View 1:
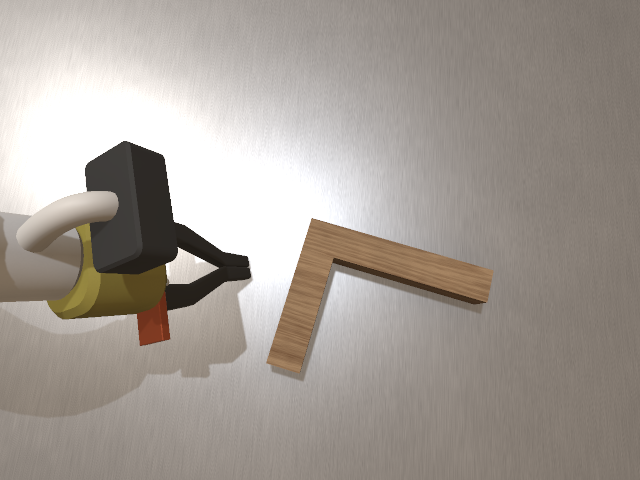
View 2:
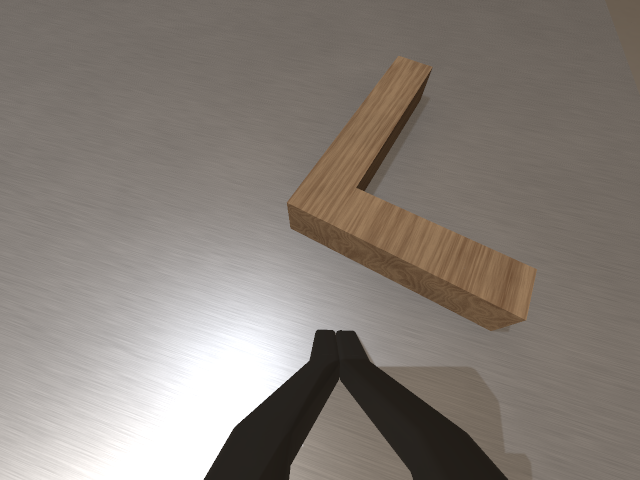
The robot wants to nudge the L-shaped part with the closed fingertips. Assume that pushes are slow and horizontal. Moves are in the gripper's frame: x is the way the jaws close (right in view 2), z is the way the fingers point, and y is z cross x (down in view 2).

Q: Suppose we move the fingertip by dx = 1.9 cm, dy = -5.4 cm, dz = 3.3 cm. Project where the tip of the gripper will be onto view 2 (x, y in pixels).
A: [368, 228]

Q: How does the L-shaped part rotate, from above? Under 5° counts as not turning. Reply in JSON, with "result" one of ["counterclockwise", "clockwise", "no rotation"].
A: {"result": "no rotation"}

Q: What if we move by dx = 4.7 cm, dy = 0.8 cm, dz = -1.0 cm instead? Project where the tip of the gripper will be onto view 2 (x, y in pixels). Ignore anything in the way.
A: [438, 369]
